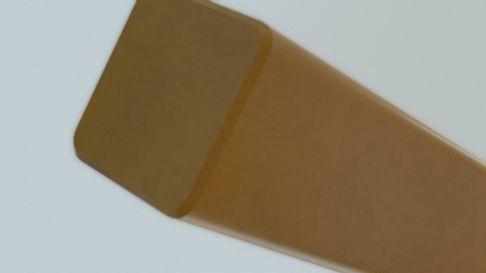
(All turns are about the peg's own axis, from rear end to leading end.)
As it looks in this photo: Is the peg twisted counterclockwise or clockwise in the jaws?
counterclockwise
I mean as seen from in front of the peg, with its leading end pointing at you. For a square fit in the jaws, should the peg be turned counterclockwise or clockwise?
clockwise
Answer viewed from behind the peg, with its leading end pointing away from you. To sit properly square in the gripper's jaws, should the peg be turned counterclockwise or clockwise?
counterclockwise
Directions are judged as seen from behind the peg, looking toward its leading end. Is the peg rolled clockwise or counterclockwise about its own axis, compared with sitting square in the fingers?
clockwise
